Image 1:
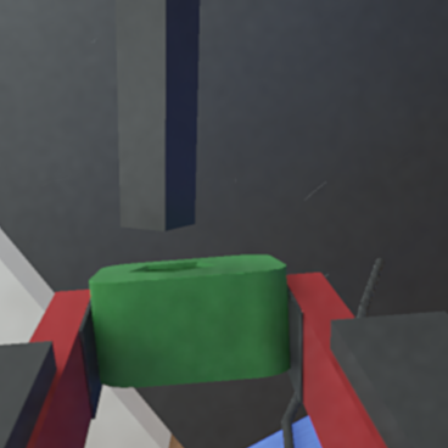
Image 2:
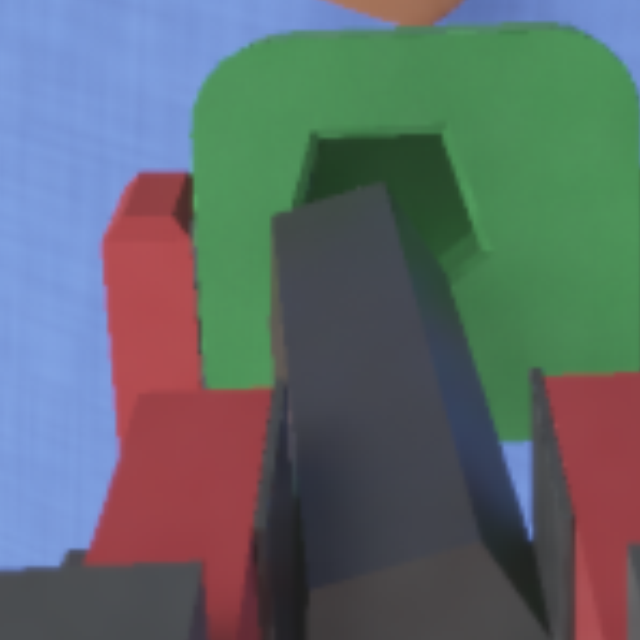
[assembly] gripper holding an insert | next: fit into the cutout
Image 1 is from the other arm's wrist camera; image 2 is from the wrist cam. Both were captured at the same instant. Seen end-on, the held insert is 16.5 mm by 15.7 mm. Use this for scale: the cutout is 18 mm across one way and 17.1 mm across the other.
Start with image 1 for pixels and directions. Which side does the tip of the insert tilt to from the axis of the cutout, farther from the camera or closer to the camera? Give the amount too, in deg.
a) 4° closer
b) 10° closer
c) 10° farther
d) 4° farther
c

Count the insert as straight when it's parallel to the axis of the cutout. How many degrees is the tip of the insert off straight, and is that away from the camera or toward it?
10°, away from the camera

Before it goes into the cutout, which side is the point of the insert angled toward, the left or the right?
It's angled toward the left.

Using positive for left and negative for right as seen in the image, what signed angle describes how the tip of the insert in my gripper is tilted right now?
5°

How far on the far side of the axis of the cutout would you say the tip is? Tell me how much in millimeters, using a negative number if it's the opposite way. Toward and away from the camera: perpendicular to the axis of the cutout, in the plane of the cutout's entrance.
-3

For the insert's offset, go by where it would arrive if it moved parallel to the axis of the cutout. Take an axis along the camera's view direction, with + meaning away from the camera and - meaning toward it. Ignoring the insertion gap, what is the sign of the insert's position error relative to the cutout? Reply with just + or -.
-

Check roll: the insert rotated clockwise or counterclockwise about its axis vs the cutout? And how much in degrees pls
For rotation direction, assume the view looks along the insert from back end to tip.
counterclockwise, 14°

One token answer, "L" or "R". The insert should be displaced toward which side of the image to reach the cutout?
R

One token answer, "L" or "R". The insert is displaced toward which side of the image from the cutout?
L

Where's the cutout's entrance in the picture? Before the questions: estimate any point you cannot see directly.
(172, 267)

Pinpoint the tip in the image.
(155, 223)

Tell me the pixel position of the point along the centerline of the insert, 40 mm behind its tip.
(155, 18)

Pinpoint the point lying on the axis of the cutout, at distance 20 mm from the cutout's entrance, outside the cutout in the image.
(164, 176)

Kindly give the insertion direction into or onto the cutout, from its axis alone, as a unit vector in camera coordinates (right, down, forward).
[0.07, 0.97, 0.23]

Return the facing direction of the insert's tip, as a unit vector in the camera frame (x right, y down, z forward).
[-0.02, 0.92, 0.38]

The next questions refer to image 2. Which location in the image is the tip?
(349, 273)

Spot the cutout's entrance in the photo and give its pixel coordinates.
(383, 221)

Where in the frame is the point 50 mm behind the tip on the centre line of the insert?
(391, 490)

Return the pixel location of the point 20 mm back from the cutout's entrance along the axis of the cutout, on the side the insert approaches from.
(377, 250)

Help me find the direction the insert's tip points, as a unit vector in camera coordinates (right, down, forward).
[-0.06, -0.45, 0.89]

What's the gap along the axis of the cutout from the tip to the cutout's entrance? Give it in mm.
10 mm

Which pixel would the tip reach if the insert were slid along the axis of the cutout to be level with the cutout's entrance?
(353, 257)

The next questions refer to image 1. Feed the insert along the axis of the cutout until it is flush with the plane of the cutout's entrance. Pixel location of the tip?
(159, 269)

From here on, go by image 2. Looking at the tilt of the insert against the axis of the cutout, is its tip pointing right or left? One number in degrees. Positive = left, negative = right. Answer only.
6
